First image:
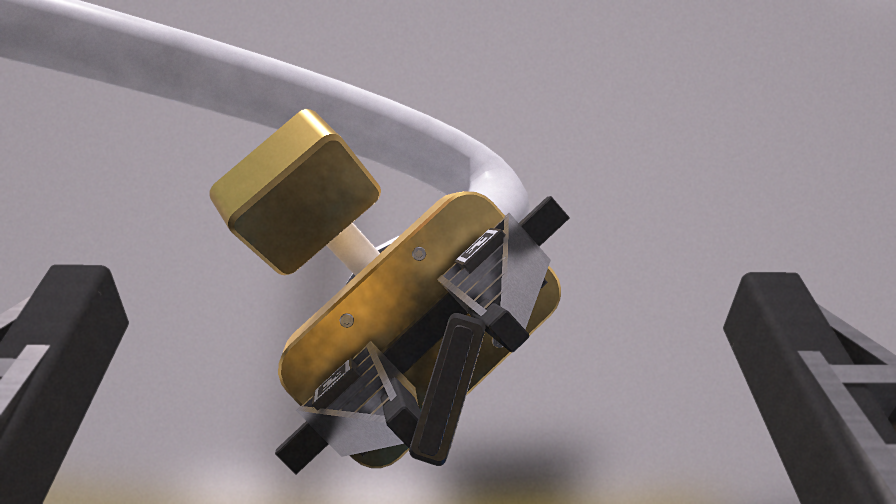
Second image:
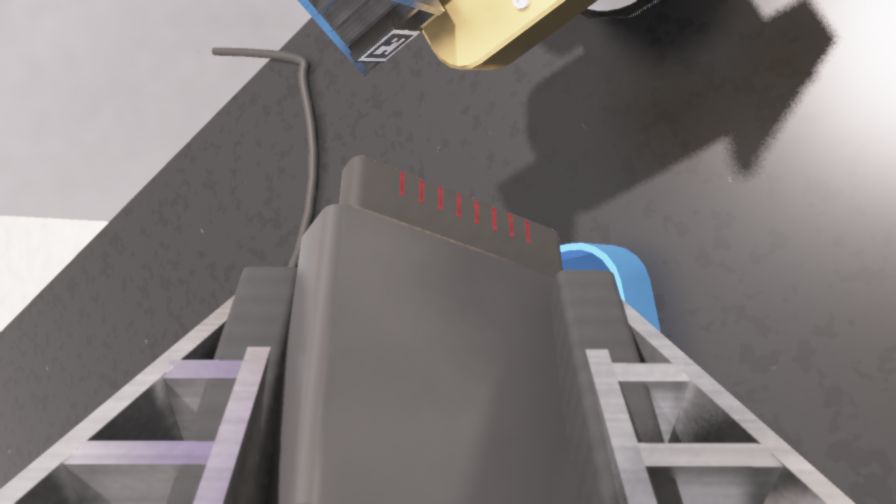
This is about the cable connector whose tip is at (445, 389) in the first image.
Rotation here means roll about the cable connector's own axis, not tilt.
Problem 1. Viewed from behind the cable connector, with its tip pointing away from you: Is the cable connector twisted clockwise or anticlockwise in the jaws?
Clockwise
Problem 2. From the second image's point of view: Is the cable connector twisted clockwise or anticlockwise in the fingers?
Clockwise
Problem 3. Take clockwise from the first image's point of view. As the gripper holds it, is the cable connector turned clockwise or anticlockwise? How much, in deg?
Anticlockwise, 30.1°
